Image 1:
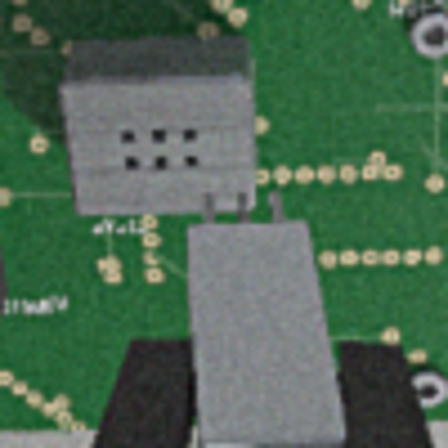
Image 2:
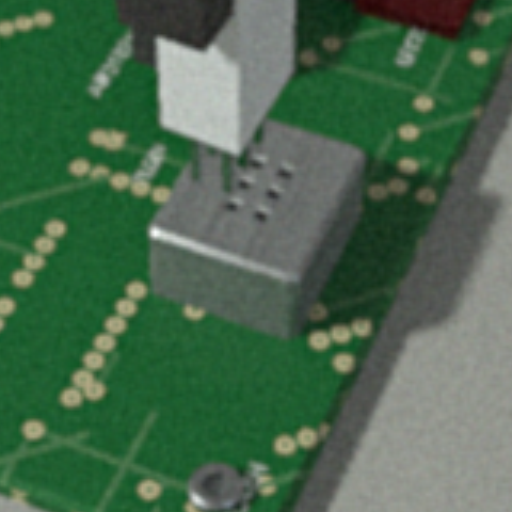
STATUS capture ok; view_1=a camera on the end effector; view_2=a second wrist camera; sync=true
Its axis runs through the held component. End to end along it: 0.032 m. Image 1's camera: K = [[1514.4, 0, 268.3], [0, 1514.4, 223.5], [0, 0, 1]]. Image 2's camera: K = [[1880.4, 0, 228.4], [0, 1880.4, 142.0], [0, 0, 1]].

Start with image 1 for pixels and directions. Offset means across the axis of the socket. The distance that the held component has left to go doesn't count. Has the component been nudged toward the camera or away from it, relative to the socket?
Toward it
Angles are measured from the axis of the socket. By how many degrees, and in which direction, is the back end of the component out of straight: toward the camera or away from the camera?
2°, toward the camera
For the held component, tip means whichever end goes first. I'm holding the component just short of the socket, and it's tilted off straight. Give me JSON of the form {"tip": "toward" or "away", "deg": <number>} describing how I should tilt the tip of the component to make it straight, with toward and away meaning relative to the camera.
{"tip": "toward", "deg": 2}
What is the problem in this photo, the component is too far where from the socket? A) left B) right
B
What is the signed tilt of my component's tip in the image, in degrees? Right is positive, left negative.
-5°
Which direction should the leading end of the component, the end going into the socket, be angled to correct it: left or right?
right
